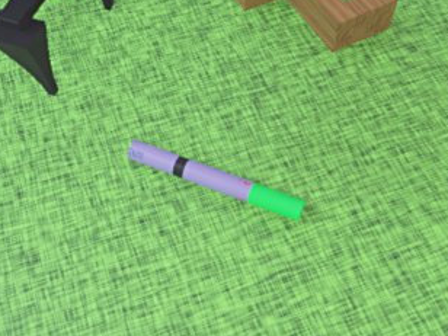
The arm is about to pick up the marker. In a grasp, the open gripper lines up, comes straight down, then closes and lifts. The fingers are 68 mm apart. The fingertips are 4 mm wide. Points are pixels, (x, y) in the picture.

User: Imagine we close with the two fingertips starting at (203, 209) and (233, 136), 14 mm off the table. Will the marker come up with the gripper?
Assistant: No.
